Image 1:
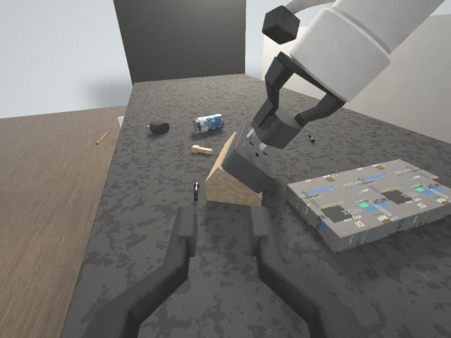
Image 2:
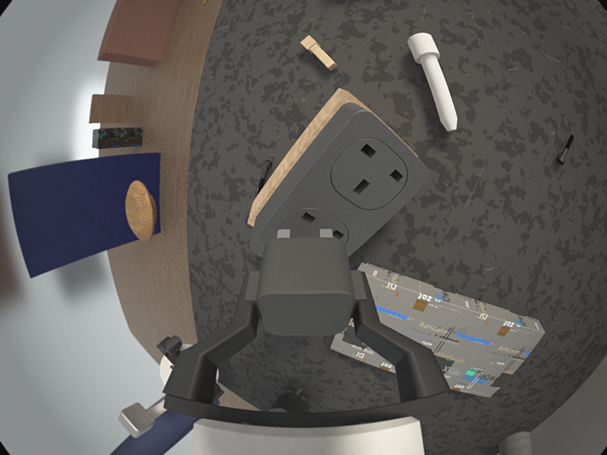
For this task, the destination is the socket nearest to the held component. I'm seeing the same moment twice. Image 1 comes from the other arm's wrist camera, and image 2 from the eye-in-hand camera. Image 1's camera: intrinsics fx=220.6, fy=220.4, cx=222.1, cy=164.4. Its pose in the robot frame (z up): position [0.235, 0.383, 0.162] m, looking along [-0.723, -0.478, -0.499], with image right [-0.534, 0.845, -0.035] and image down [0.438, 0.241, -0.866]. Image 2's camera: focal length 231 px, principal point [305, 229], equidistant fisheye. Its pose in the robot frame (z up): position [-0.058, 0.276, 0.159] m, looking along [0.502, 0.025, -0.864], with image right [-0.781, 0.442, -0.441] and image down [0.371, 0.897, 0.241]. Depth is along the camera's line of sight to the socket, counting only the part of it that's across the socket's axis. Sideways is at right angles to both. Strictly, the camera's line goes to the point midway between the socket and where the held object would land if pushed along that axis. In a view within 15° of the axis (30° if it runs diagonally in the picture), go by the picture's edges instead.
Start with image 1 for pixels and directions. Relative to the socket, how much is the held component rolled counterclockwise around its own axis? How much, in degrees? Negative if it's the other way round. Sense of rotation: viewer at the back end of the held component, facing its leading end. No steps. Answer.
36.6

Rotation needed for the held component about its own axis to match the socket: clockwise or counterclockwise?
clockwise

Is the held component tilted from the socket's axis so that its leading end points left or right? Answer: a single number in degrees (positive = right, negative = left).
0.7

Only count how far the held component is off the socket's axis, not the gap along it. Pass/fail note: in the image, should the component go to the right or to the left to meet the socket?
To the right

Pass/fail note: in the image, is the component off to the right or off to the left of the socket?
Off to the left

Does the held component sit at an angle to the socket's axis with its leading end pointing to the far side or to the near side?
far side

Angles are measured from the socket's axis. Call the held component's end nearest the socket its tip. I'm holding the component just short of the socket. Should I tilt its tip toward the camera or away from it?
Toward the camera.
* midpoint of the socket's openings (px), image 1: [257, 152]
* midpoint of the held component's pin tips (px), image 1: [258, 144]
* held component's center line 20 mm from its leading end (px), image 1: [269, 132]
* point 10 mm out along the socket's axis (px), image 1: [263, 146]
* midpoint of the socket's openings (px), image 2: [313, 237]
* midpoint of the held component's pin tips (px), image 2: [305, 244]
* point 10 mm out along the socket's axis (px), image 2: [314, 248]
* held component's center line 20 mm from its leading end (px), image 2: [305, 271]
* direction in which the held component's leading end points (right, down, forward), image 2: [-0.01, -0.63, 0.77]
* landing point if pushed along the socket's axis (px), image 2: [304, 234]
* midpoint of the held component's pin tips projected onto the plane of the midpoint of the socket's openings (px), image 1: [254, 149]
